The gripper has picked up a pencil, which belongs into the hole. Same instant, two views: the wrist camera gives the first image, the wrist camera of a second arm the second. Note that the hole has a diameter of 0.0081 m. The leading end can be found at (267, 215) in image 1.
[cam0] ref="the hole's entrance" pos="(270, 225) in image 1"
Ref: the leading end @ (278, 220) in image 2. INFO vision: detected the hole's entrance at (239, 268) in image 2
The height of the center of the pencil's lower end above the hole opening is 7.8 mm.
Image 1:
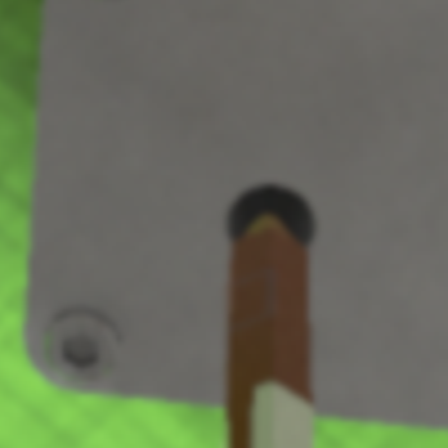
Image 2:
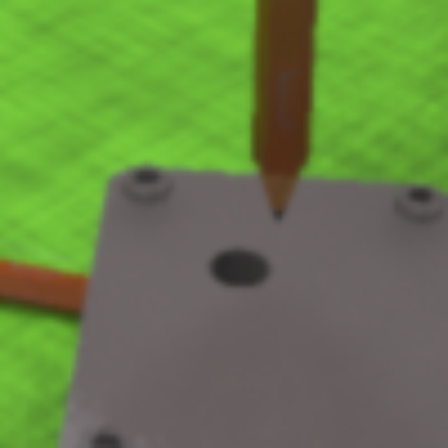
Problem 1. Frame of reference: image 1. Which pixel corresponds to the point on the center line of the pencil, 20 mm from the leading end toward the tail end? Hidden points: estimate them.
(267, 326)
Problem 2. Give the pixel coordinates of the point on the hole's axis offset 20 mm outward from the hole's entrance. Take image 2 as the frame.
(247, 139)
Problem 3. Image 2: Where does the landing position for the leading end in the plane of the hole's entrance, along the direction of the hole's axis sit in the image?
(274, 268)
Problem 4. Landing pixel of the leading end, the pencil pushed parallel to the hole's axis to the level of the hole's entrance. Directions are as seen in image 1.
(270, 179)
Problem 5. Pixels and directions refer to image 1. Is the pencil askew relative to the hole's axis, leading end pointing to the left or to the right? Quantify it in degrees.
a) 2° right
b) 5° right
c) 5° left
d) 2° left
d
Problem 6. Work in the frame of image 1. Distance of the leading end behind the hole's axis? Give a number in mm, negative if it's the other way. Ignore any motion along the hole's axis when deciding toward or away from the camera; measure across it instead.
-4.5
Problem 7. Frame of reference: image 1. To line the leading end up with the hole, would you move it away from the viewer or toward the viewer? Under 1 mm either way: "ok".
away
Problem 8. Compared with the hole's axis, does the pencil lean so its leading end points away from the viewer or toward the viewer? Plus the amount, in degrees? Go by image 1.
2° toward
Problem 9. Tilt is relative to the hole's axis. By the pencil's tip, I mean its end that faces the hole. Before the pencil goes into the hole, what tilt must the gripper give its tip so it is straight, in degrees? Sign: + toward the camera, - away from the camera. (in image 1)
-2°
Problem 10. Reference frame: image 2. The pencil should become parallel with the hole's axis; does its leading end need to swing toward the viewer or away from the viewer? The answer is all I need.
toward
